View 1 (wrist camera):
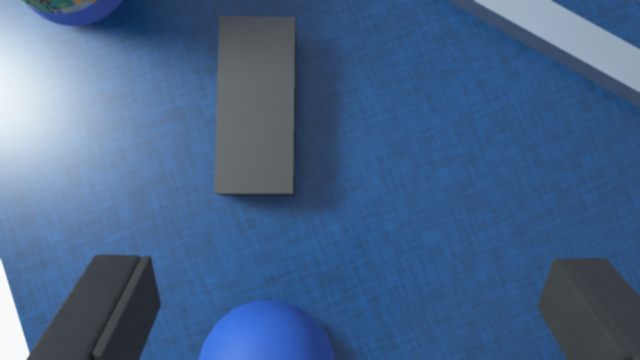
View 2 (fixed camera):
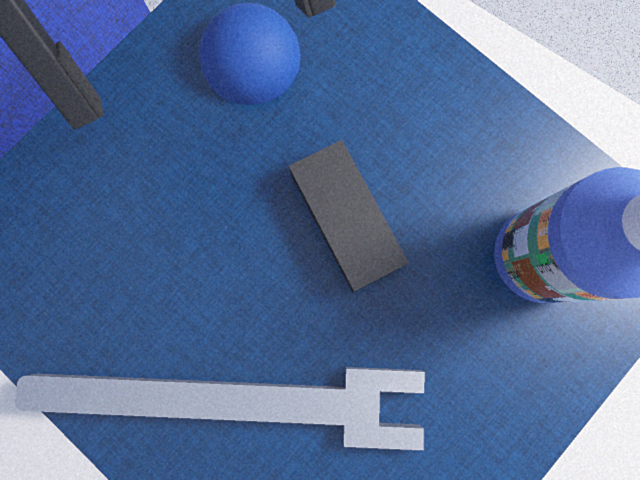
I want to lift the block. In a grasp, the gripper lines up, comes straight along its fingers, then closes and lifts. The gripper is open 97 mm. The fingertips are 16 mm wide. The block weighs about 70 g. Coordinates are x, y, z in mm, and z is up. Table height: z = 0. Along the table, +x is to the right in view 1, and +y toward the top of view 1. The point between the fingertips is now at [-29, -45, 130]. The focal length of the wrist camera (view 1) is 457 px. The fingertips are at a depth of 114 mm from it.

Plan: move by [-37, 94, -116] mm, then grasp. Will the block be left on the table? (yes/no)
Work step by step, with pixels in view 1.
Open fingertips: [167, 68] and [353, 71]
Their height above the table: 13 mm
Way in: clear.
The fingers overlap it by 17 mm from their tips.
Width at the pads: 37 mm
Once gripped, the pads press on it head-on.
Weight: about 70 g
Center of mass: [258, 108]
The pads can hold that.
Answer: no

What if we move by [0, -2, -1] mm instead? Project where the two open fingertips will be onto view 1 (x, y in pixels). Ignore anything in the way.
[157, 287] and [542, 289]

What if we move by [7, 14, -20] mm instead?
[205, 224] and [530, 227]
